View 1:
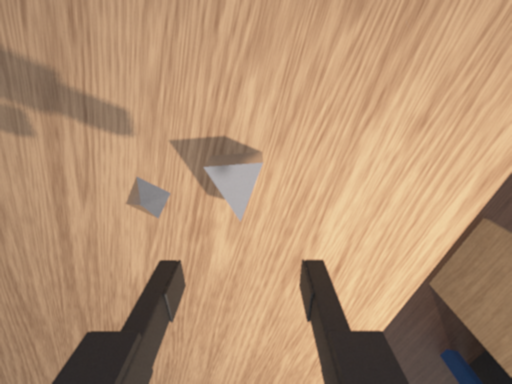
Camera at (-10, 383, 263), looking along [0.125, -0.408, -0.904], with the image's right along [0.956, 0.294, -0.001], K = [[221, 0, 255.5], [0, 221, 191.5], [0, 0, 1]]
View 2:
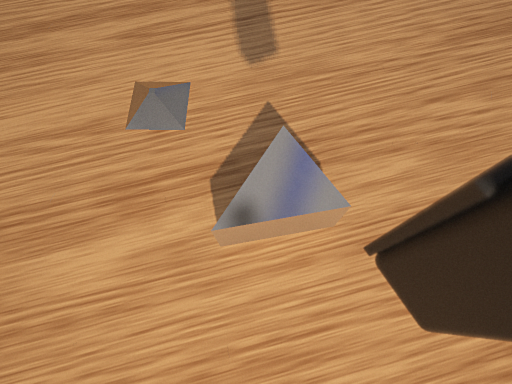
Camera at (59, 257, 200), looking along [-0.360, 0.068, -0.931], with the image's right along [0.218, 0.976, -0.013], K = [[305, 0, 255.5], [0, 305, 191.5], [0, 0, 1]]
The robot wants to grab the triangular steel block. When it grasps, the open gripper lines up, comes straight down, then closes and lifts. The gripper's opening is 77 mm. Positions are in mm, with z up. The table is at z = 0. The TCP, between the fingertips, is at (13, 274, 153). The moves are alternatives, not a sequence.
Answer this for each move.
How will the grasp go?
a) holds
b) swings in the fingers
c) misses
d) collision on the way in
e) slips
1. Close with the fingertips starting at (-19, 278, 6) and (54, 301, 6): d
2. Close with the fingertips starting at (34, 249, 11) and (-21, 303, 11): d
